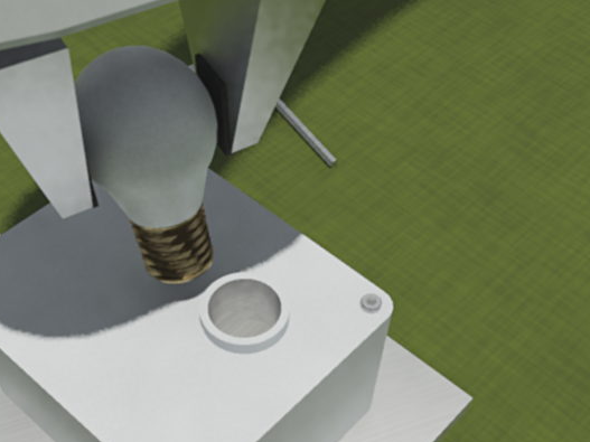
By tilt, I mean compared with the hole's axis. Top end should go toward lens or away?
toward
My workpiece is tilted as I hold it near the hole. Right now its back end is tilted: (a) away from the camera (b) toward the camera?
a
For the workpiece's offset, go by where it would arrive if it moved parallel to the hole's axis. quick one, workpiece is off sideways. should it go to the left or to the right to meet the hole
to the right
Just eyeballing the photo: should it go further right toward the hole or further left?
It should go further right.
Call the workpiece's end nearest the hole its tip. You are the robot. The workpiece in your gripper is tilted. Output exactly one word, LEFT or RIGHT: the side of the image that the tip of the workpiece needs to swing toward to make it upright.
LEFT
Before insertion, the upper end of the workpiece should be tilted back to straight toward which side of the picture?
Right
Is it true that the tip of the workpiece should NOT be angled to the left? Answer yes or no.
no
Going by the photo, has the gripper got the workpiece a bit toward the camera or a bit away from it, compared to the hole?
A bit away from the camera, 12.6 mm.
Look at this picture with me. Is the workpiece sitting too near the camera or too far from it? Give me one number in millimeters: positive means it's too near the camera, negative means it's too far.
-12.6 mm
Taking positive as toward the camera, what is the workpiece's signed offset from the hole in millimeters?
-12.6 mm
